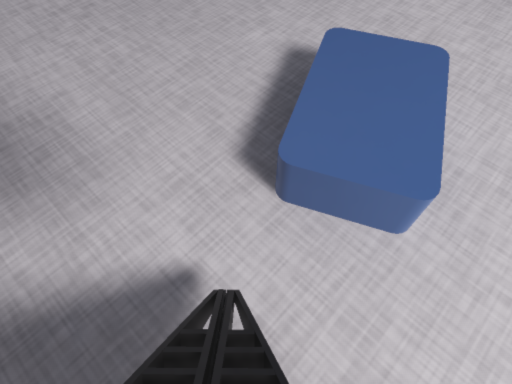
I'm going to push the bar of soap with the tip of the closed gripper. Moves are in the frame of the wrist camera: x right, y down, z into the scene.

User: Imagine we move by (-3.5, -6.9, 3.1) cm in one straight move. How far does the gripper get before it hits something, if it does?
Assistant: All the way

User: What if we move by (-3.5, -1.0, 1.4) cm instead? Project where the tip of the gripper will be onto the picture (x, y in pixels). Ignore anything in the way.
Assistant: (130, 255)

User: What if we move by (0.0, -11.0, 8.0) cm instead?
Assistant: (239, 49)

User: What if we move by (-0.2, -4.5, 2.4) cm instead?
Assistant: (226, 158)

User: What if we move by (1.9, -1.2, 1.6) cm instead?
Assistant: (283, 247)

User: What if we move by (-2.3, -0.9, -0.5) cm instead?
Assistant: (147, 269)
